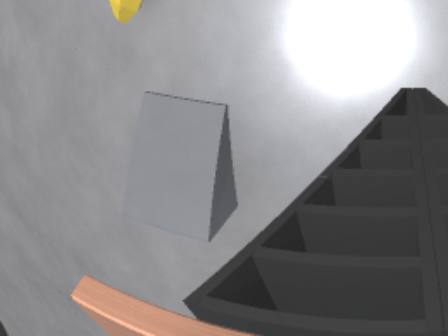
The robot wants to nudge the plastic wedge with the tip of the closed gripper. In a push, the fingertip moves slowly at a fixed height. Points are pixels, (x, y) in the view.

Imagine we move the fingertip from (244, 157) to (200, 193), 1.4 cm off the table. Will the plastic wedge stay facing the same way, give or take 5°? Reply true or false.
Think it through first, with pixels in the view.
In the view, it goes mostly left.
The center of mass is at (180, 173).
The push's line passes below the center of mass.
Pushing left, below the center of mass, turns it clockwise.
Answer: false
